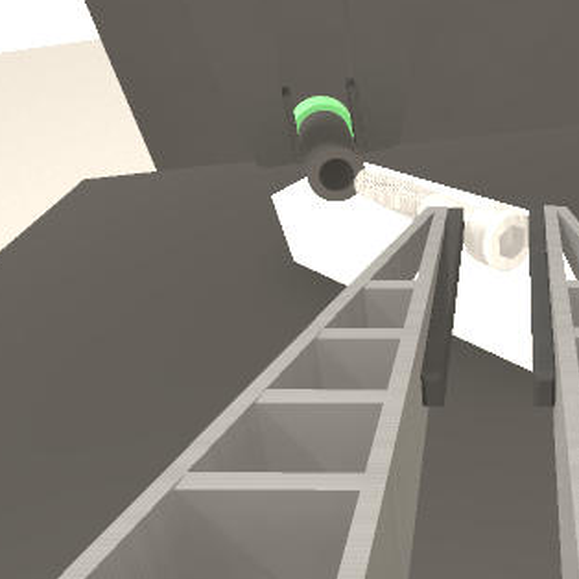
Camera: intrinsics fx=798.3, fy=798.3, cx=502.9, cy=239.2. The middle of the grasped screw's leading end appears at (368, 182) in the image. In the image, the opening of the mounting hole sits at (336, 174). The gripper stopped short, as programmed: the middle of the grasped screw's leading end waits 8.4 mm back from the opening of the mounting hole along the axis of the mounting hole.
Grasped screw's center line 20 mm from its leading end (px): (427, 207)
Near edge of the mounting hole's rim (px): (330, 159)
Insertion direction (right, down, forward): [-0.29, -0.40, 0.87]
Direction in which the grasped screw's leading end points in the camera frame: [-0.62, -0.26, 0.75]
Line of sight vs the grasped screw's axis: 31 degrees
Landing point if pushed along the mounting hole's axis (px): (362, 167)
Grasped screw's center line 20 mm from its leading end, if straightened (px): (385, 224)
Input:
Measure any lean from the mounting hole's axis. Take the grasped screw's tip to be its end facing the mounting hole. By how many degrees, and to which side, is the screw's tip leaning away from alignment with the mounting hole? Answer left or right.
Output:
22 degrees, left
